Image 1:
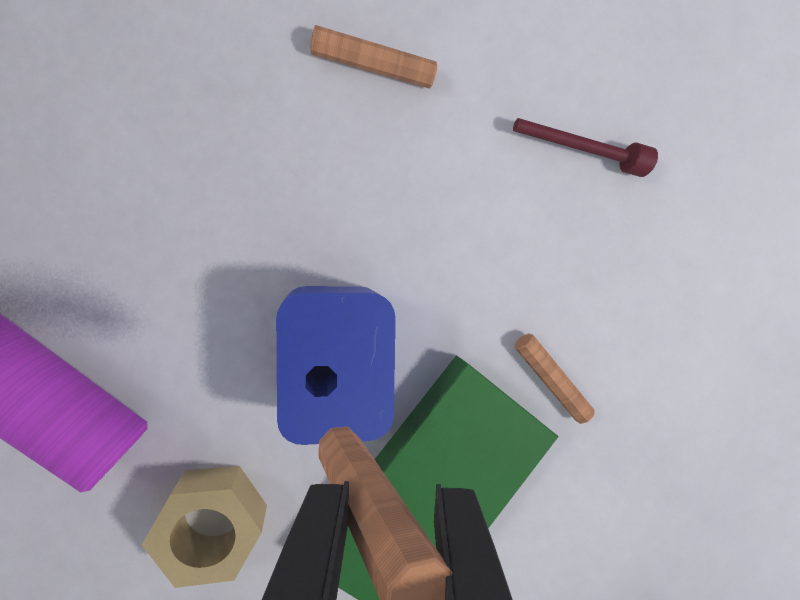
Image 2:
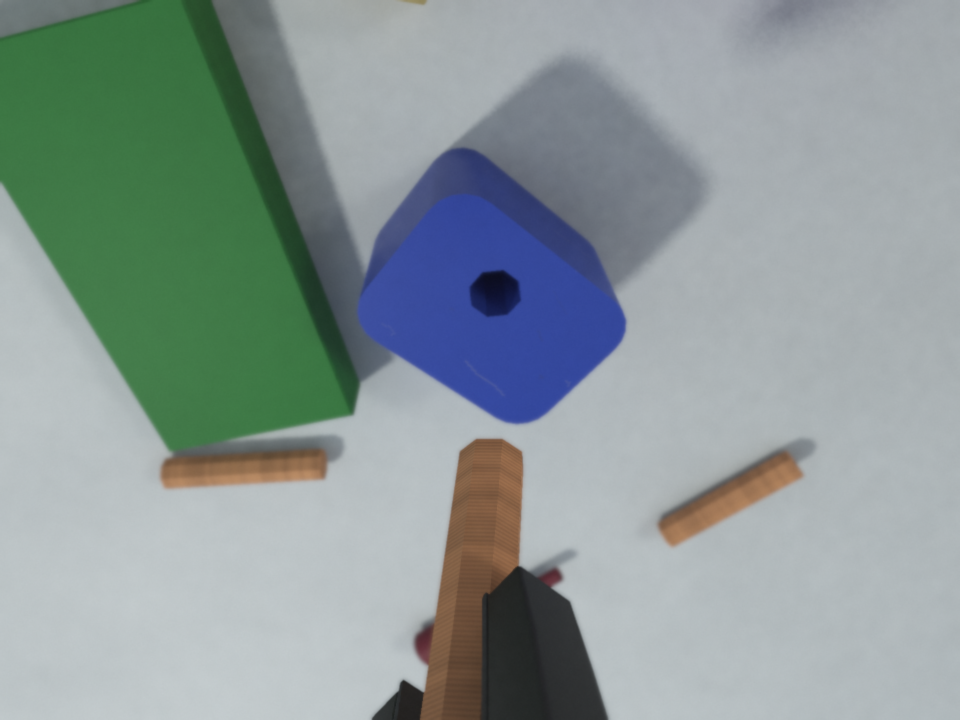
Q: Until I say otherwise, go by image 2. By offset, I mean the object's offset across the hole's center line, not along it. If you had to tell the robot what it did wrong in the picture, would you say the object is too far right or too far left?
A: I'd say it's too far left.
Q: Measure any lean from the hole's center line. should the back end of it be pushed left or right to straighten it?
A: right
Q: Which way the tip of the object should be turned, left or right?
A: It should be turned to the left.
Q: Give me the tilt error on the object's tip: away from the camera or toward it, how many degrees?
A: Toward the camera, 7°
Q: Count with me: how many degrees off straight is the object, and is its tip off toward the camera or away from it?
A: 7 degrees, toward the camera.
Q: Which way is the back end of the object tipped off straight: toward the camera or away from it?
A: The back end is tipped away from the camera.
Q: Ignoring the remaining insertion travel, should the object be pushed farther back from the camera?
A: No.
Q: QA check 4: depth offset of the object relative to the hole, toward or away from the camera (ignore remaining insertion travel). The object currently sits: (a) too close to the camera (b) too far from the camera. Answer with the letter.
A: b
